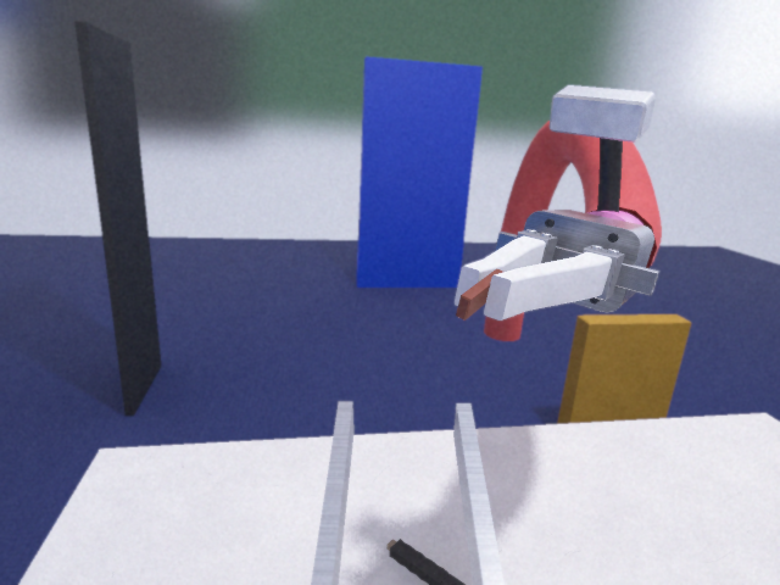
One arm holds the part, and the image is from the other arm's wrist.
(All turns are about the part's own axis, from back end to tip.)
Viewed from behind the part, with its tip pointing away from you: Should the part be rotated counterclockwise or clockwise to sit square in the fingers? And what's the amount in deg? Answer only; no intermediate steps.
clockwise, 7 deg
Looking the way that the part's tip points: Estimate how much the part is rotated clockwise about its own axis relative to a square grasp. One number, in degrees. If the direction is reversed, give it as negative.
-7
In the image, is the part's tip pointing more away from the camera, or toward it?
toward
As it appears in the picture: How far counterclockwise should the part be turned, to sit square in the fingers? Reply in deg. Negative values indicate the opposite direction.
+7
